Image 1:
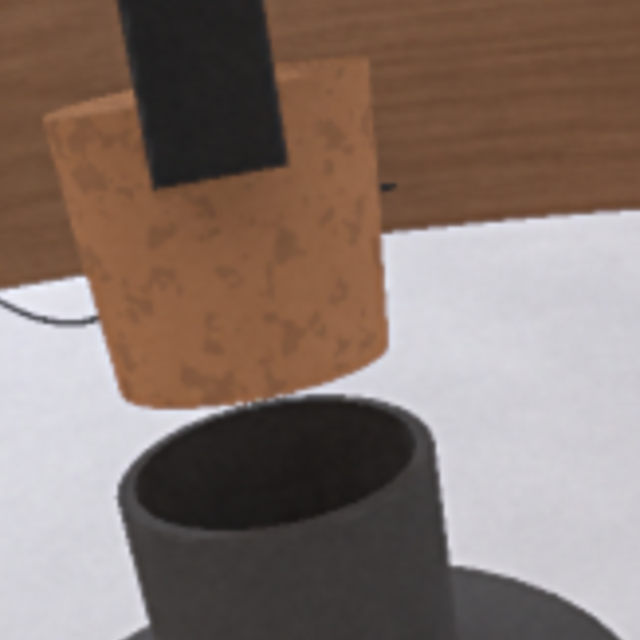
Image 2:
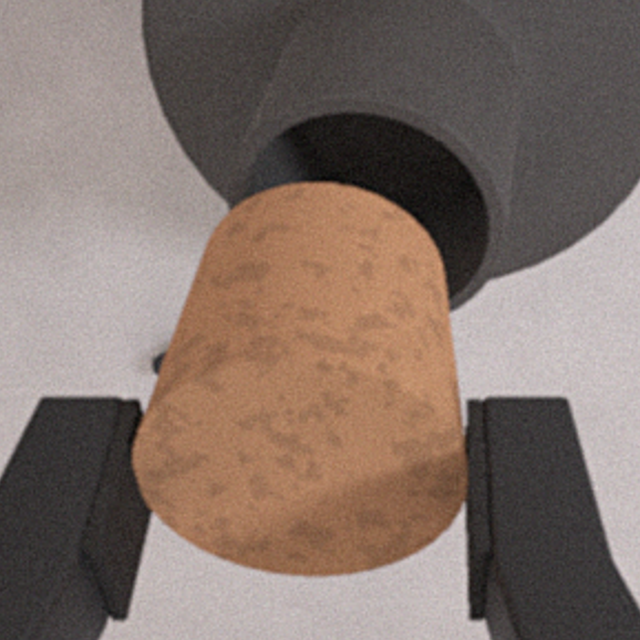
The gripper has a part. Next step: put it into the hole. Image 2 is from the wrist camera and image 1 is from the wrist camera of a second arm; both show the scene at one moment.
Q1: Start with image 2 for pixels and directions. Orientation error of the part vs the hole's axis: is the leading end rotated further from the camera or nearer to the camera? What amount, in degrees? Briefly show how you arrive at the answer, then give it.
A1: If it were straight, the part would be seen about 41° from end-on
It's seen about 39° from end-on
Its rear end leans 41 - 39 = 2° nearer to the camera, so its leading end points further from the camera
Final answer: 2 deg further
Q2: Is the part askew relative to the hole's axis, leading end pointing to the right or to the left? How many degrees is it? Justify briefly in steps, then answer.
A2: Leading end at (324, 285)
30 mm back along its center line: (302, 480)
If it were straight, that would be at (266, 479)
The difference has a component of 35.5 px to the right
At about 10.3 px/mm, that's 35.5 / 10.3 = 3.4 mm
Its rear end leans asin(3.4 / 30) = 7° that way, so its leading end points to the left
Final answer: 7 deg left
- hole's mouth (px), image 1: (273, 460)
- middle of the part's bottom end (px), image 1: (253, 364)
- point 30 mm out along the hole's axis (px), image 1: (227, 203)
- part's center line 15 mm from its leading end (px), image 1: (229, 226)
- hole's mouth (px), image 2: (365, 224)
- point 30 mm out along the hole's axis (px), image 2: (320, 390)
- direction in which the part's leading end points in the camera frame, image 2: [0.00, -0.72, 0.69]
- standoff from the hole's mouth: 12.8 mm
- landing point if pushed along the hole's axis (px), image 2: (343, 221)
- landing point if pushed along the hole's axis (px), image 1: (273, 471)
